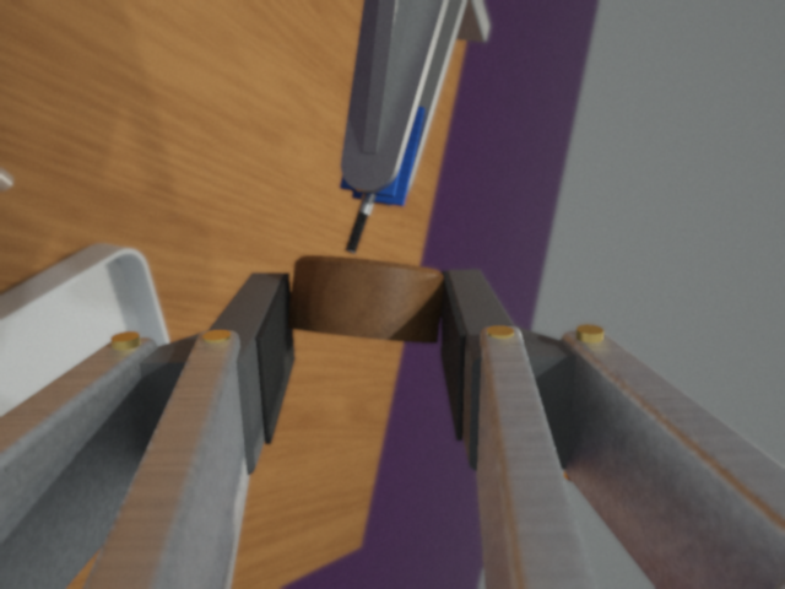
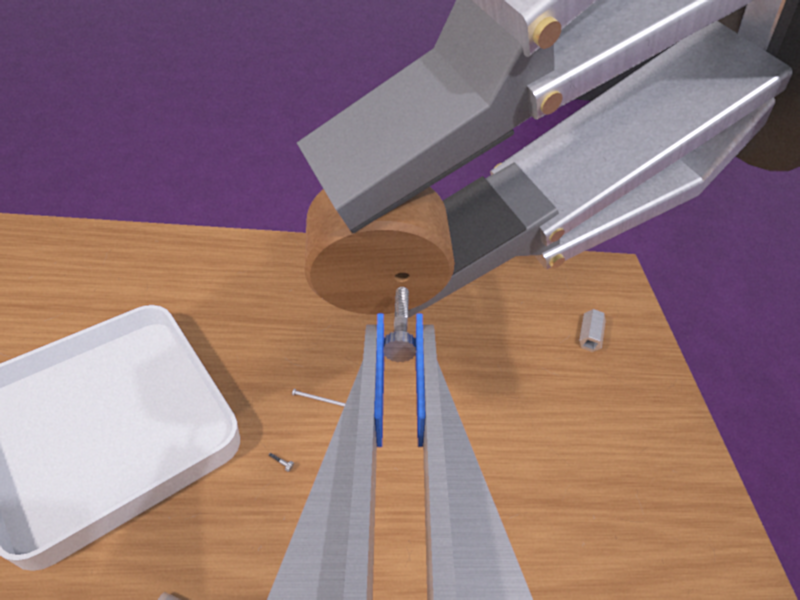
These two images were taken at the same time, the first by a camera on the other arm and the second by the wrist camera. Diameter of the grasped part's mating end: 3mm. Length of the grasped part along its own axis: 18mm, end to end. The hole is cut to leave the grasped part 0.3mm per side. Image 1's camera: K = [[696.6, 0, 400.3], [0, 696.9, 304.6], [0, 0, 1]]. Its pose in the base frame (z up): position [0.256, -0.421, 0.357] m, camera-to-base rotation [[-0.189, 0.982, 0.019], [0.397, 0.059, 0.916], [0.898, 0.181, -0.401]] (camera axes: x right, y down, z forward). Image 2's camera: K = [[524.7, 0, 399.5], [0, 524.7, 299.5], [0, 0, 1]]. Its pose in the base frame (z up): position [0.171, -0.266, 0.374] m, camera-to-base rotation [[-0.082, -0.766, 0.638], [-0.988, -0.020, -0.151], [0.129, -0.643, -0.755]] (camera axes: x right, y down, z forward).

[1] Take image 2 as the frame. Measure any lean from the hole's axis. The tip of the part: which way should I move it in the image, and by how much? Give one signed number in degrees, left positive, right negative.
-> 5°
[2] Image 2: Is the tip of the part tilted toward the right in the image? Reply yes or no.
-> yes
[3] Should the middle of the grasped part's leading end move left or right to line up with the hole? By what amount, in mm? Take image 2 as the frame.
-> right, 0.2 mm
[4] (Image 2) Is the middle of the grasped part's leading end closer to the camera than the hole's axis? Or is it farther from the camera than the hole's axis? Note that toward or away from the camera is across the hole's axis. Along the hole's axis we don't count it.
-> farther
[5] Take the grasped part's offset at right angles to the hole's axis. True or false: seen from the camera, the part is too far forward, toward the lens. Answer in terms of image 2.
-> False
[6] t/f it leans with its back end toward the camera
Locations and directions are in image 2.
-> true
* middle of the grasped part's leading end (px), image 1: (350, 252)
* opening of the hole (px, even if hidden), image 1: (361, 262)
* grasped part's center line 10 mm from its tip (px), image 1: (364, 210)
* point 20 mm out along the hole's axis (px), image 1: (370, 172)
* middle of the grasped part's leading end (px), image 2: (402, 291)
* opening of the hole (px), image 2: (402, 277)
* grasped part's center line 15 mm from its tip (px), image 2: (400, 340)
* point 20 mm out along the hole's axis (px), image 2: (409, 353)
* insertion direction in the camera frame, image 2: [-0.07, -0.82, 0.56]
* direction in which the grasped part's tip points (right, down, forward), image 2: [0.04, -0.70, 0.72]
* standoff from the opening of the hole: 2.0 mm
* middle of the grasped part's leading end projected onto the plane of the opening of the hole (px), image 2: (401, 284)
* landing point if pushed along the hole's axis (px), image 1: (349, 261)
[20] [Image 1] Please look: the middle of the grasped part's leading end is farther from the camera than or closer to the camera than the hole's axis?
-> farther
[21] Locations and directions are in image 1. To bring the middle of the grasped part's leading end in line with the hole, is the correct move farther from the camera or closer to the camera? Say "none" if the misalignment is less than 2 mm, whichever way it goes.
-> none
